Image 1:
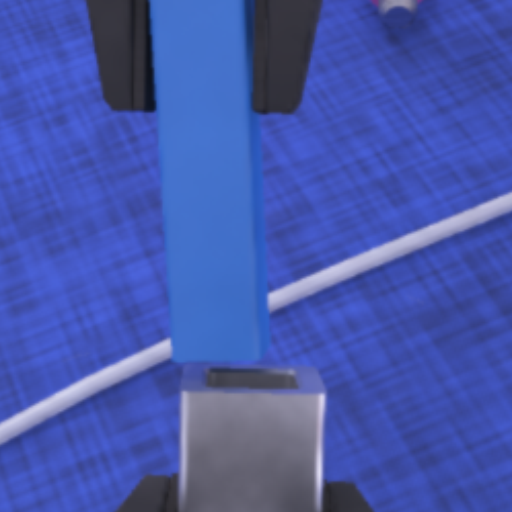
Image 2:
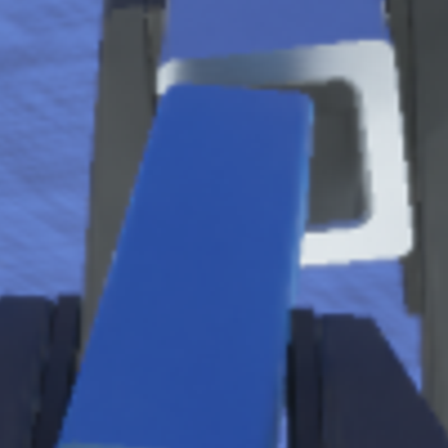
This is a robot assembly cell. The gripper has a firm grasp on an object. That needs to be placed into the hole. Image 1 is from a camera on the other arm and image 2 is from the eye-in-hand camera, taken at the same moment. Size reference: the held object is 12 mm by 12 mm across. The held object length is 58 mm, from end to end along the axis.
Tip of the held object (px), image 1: [222, 352]
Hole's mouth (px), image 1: [251, 378]
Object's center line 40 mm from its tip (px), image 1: [206, 50]
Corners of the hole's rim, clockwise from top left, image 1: [206, 368], [294, 370], [300, 388], [205, 386]
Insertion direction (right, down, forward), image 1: [-0.02, 0.98, 0.19]
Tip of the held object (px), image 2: [234, 157]
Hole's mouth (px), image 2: [286, 159]
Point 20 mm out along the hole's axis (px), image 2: [291, 262]
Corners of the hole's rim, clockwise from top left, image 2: [201, 96], [354, 81], [369, 221], [219, 235]
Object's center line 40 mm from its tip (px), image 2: [185, 396]
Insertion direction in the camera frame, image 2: [0.08, -0.31, 0.95]
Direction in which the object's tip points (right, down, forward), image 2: [0.15, -0.31, 0.94]
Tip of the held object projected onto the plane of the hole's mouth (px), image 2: [234, 143]
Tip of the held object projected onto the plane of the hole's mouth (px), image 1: [222, 374]

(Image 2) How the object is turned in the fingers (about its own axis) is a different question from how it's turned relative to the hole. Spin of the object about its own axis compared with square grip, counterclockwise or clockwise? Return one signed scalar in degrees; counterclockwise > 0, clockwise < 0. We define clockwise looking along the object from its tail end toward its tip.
0

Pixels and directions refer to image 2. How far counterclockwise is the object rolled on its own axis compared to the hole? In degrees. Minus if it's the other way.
-9

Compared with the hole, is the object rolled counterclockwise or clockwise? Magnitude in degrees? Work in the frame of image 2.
Clockwise, 9°

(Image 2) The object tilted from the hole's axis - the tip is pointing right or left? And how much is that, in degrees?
Right, 4°

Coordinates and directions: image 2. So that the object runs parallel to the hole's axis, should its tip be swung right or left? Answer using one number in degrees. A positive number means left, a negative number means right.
4

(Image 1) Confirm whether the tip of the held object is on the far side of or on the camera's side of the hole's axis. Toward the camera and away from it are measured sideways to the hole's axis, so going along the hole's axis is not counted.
Far side
